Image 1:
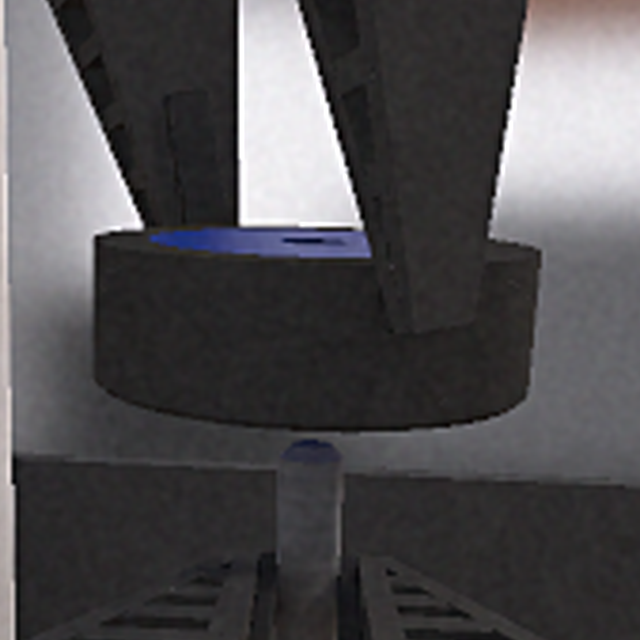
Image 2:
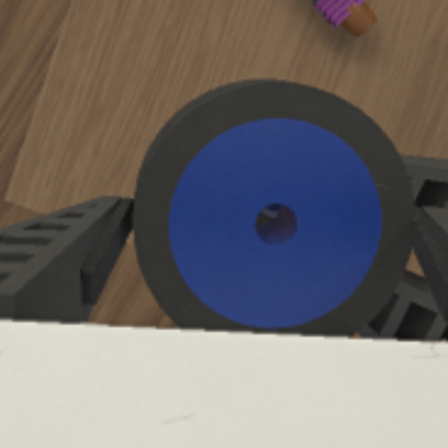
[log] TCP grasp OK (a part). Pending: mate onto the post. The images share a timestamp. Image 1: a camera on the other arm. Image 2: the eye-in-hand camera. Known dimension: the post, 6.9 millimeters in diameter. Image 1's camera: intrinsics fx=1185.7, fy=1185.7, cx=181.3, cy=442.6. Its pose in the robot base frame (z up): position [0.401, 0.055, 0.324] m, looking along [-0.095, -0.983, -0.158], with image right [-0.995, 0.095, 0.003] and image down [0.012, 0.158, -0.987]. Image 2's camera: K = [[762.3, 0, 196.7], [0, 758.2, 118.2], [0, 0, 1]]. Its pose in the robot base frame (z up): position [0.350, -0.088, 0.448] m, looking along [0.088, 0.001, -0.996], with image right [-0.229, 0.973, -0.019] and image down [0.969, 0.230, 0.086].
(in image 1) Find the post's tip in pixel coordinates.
[311, 443]
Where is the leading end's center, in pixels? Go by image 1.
[306, 383]
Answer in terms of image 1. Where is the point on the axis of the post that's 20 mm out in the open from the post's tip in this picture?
[317, 256]
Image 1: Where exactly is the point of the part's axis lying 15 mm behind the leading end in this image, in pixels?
[313, 244]
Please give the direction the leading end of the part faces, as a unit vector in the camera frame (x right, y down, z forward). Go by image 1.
[-0.02, 0.97, 0.25]
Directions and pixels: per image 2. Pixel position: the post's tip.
[275, 201]
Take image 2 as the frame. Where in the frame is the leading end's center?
[261, 204]
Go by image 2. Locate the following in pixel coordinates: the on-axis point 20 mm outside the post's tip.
[291, 226]
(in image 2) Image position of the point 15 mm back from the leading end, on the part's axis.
[275, 224]
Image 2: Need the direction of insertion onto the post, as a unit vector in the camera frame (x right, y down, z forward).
[-0.03, -0.10, 0.99]
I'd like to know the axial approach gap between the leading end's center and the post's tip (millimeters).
6.1 mm
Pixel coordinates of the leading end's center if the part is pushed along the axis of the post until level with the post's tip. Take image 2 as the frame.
[257, 198]
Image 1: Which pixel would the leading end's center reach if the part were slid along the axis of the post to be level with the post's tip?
[304, 437]
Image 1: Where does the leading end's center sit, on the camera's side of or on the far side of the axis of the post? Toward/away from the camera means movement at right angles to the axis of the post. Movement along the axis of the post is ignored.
far side
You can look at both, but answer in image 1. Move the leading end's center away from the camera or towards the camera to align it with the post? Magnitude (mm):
towards, 3.3 mm
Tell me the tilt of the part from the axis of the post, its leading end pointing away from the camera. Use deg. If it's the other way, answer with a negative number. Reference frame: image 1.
2
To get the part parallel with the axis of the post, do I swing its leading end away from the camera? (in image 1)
no
